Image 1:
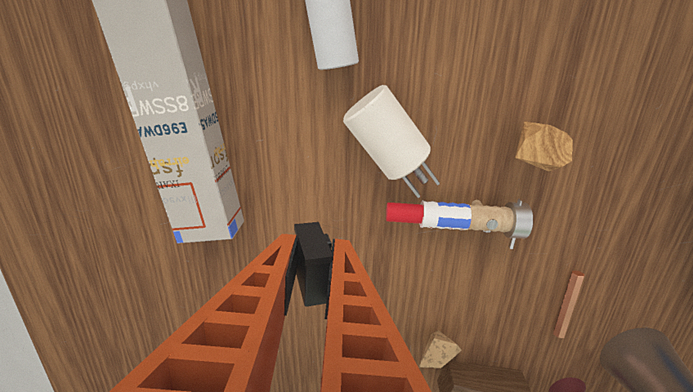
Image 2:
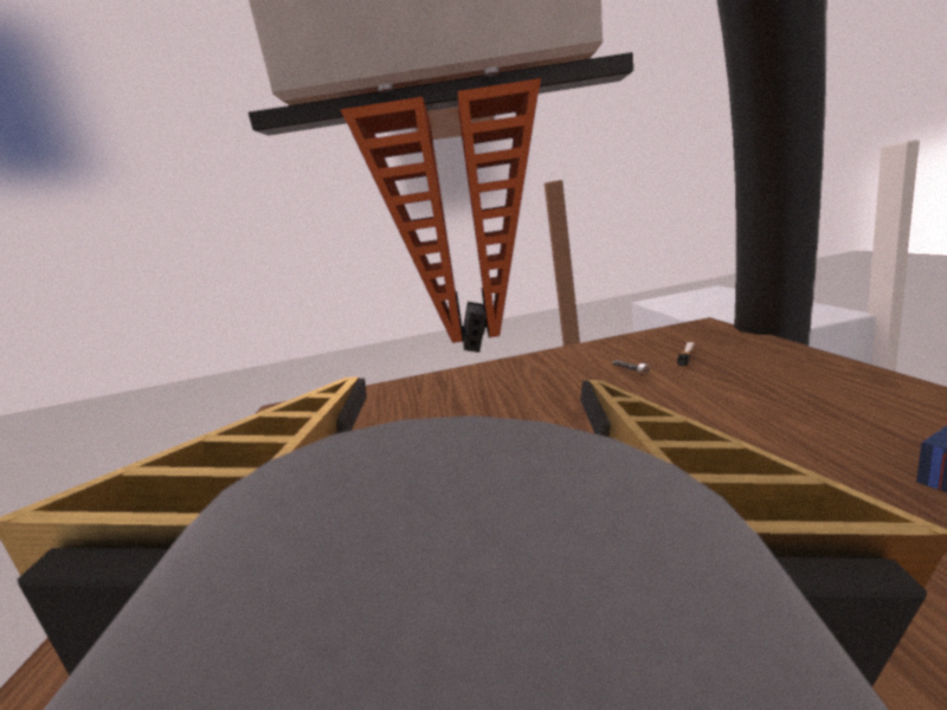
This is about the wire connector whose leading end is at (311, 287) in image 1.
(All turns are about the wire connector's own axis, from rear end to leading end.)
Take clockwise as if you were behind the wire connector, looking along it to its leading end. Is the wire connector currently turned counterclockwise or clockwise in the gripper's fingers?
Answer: counterclockwise
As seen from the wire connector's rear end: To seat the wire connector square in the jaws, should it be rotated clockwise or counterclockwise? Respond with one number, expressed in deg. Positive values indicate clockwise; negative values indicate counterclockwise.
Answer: 18
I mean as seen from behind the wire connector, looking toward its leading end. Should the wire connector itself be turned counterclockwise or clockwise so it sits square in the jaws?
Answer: clockwise
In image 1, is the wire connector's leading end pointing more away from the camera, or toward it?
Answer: away
